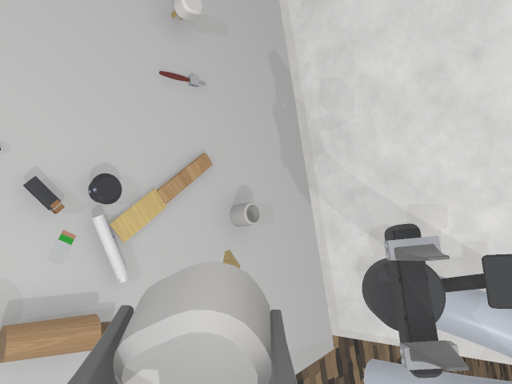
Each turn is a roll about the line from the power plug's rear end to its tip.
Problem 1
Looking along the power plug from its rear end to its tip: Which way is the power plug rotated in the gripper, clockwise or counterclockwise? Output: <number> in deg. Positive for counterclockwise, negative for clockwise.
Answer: 31
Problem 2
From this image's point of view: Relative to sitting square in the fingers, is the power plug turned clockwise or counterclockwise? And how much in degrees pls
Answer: Counterclockwise, 31 degrees
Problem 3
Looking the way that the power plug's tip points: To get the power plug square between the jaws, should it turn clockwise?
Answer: Yes
